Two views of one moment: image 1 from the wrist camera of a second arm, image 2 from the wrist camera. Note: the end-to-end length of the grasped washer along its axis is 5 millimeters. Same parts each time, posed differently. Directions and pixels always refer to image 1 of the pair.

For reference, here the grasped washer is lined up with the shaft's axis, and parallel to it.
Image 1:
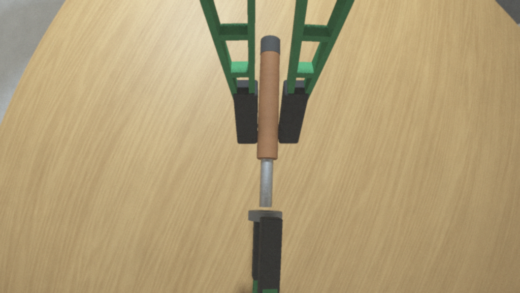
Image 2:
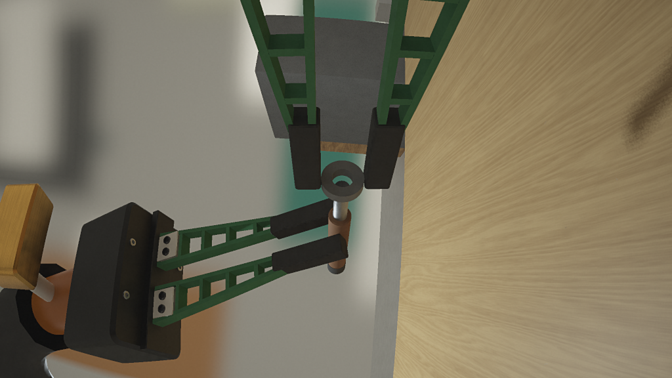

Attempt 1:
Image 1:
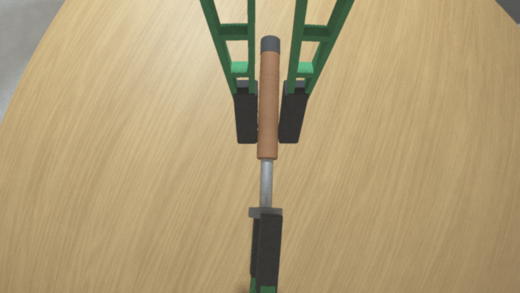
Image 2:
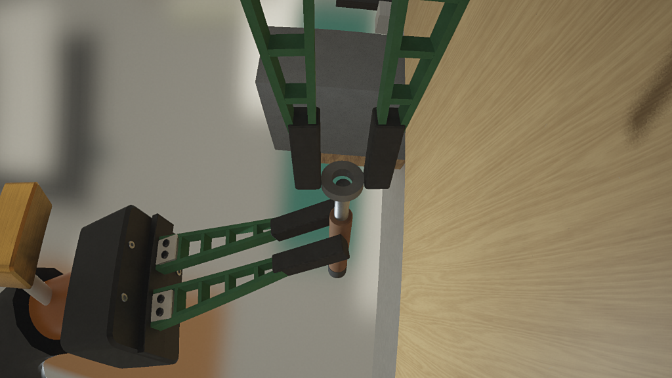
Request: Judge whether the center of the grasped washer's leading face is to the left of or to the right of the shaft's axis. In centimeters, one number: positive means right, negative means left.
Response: 0.01
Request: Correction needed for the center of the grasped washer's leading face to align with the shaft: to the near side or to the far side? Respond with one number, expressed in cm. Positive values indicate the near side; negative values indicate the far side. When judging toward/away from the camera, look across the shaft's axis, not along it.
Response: -0.05
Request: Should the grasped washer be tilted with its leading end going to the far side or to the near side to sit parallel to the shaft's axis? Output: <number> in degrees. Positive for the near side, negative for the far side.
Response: 0
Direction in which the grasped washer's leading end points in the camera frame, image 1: [0.03, -0.99, 0.15]

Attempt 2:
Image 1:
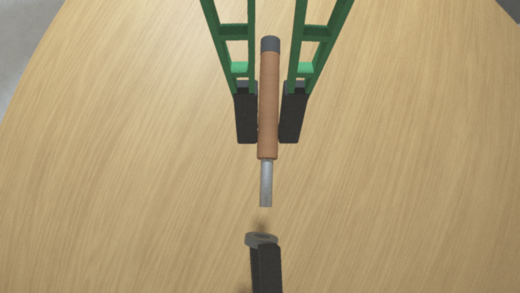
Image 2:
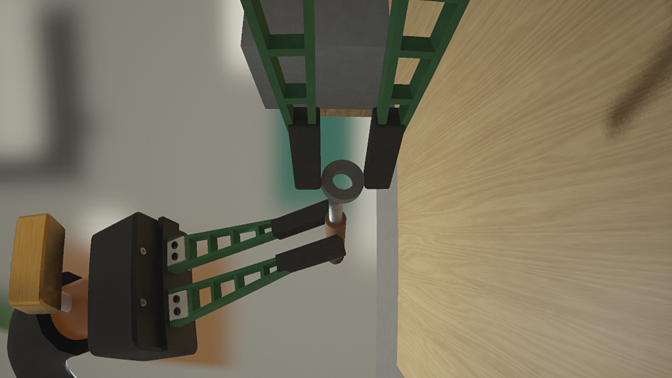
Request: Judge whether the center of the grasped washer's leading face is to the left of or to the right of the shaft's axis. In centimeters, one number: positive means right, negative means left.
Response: -0.12
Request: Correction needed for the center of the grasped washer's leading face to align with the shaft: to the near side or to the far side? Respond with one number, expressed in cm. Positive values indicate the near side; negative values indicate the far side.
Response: 0.21
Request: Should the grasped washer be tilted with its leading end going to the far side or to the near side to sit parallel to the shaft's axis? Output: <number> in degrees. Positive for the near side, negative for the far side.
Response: -6
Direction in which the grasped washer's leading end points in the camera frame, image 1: [0.14, -0.99, 0.04]

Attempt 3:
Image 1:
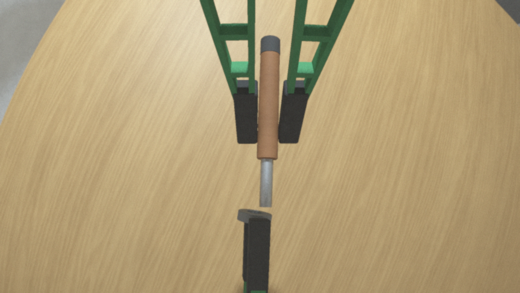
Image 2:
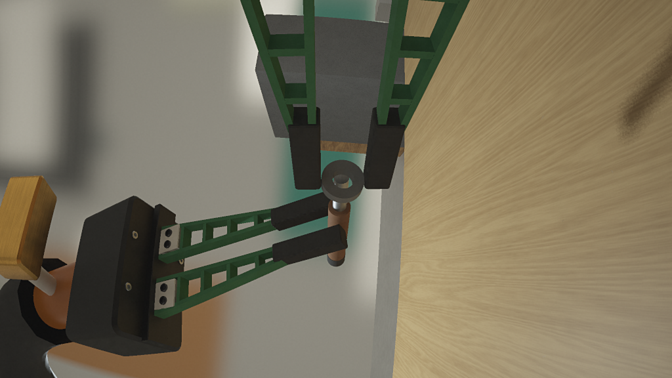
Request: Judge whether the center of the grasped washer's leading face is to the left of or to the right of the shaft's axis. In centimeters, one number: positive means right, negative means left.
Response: -0.50
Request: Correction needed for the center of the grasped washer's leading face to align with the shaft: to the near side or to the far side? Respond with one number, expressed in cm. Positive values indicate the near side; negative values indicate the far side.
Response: -0.08
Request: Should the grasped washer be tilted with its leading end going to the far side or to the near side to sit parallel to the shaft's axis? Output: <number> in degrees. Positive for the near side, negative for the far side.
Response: -4
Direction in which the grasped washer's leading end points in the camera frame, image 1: [0.16, -0.98, 0.08]

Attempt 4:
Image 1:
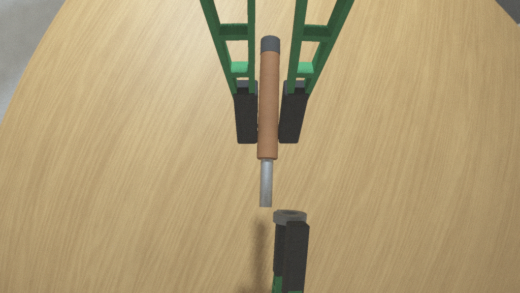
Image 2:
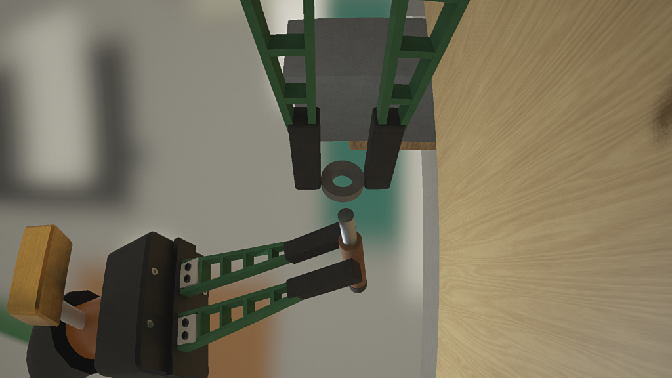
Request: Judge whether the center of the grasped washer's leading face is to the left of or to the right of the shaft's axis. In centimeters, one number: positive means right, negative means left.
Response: 1.24
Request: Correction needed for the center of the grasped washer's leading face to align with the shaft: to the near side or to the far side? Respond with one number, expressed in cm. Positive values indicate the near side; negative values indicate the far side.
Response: 0.16
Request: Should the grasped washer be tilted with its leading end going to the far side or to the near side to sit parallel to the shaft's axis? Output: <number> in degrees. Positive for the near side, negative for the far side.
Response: -7
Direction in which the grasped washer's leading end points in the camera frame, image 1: [0.05, -1.00, 0.02]

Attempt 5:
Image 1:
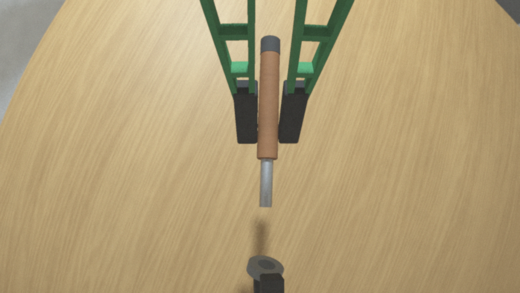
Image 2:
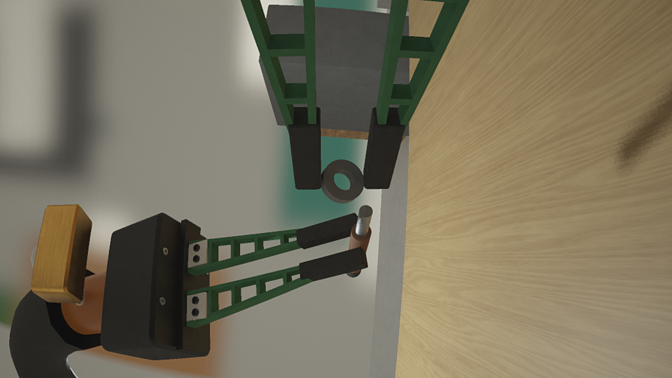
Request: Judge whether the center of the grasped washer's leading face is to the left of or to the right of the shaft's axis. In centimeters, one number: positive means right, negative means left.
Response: 0.15
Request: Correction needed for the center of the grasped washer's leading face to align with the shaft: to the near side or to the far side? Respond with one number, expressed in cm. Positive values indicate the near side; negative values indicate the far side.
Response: -1.28
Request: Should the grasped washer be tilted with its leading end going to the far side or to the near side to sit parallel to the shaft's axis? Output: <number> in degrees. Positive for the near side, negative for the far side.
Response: -16
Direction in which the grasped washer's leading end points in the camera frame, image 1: [0.25, -0.96, -0.13]
